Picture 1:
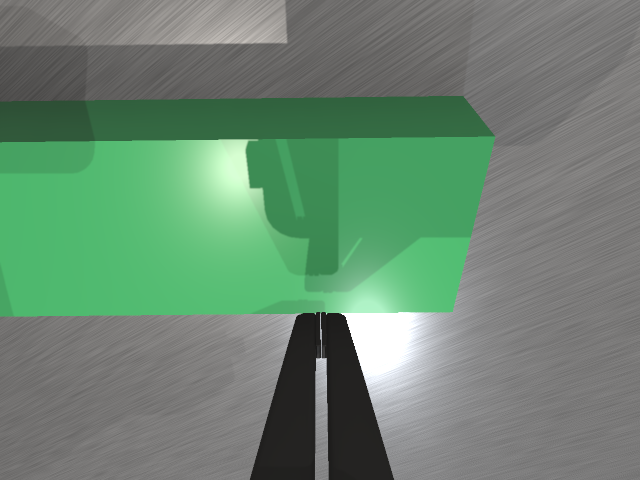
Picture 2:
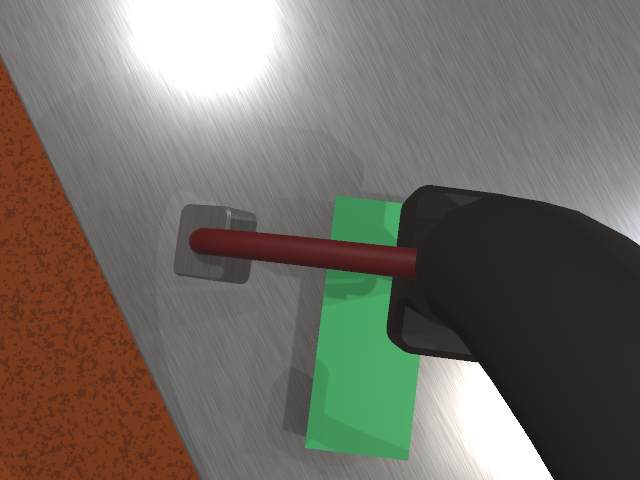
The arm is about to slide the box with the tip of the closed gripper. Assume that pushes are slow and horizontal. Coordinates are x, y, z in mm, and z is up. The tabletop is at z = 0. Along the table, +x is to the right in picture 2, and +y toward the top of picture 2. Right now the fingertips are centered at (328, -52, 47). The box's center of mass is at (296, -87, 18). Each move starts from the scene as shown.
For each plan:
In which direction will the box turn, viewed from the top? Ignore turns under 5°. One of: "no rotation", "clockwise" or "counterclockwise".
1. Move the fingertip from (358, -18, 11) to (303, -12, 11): counterclockwise
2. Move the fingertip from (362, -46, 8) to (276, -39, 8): counterclockwise
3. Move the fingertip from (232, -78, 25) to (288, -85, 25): no rotation
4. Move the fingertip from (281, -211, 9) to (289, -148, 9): no rotation
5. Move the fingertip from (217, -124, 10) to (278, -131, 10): counterclockwise
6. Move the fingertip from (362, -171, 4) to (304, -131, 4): clockwise
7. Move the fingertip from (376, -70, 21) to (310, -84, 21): no rotation
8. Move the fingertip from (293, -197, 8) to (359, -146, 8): counterclockwise
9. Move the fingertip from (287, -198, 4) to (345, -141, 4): counterclockwise
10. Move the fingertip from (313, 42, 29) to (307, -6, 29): no rotation
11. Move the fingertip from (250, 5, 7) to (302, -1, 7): clockwise
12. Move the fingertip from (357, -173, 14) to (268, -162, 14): clockwise
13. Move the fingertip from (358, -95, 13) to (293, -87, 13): no rotation
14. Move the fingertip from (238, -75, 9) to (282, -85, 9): no rotation
